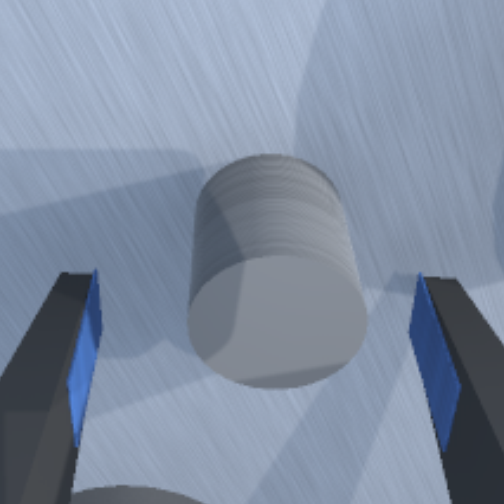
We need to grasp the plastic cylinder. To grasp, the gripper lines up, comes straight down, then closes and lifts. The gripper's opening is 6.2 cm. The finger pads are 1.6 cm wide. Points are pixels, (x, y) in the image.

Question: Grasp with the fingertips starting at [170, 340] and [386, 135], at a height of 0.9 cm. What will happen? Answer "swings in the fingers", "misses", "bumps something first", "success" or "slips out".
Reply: success
